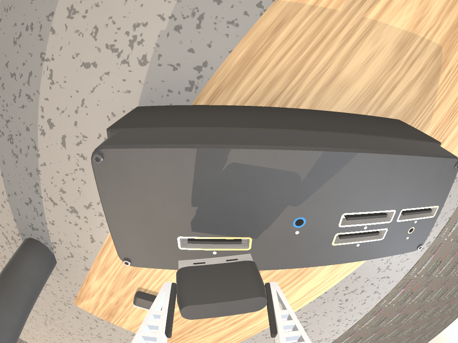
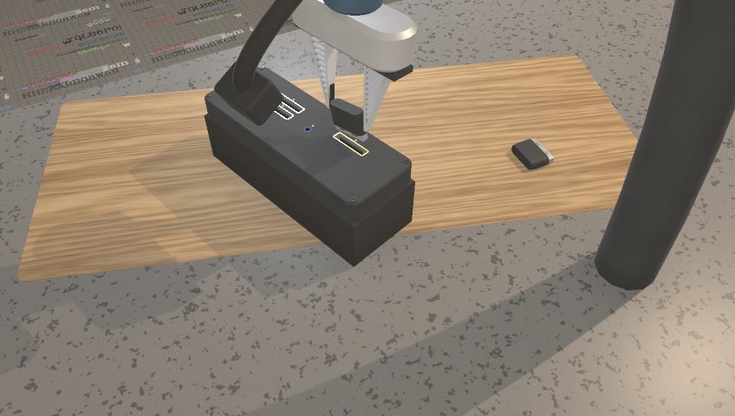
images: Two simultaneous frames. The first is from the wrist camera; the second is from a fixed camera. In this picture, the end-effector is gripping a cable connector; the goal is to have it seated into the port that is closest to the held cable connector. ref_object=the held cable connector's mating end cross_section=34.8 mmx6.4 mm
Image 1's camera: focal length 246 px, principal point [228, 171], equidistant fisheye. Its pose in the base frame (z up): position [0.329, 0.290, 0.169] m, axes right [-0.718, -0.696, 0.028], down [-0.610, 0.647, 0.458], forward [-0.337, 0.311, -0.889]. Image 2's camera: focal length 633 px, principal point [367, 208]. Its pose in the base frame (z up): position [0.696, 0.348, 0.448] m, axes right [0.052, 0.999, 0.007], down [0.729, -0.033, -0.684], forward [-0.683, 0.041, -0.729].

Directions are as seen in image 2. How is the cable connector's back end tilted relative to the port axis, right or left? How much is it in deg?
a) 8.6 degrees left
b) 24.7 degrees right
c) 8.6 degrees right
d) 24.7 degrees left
a
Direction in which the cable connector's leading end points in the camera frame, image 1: [-0.18, -0.39, 0.90]
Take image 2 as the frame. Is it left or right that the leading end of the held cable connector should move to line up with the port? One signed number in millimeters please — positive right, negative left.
-1.0
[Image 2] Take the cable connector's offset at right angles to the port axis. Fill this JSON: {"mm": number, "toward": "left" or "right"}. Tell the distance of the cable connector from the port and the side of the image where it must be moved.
{"mm": 1.0, "toward": "left"}
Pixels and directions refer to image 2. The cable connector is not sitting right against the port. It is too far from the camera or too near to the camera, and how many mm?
Too far from the camera, by 1.5 mm.
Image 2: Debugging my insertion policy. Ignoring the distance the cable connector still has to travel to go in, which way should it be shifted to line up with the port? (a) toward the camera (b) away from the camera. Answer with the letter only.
a
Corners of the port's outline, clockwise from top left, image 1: [179, 238], [249, 238], [248, 248], [180, 247]
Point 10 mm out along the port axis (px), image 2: [350, 135]
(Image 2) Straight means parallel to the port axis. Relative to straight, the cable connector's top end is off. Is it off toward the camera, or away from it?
away
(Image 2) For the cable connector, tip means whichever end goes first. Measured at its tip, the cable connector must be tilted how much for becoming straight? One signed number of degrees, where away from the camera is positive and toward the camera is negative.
+3.5°
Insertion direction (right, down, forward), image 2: [-0.01, 0.68, 0.73]
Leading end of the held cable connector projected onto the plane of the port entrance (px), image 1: [215, 246]
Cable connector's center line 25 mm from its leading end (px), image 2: [346, 109]
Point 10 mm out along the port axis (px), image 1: [214, 258]
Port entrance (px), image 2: [350, 143]
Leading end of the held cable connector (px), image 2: [351, 133]
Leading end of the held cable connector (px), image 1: [215, 261]
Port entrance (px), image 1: [214, 243]
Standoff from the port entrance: 10.9 mm
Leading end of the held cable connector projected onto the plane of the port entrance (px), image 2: [351, 142]
